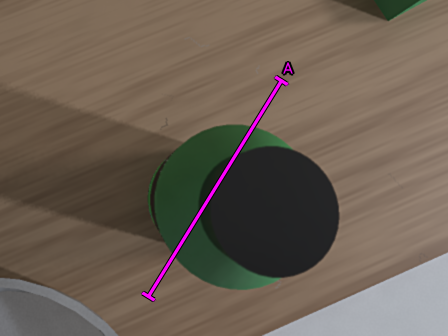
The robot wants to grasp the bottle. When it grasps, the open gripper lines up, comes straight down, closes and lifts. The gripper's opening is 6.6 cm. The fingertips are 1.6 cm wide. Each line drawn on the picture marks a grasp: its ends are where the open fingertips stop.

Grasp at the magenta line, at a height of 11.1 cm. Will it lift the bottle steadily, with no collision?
Yes
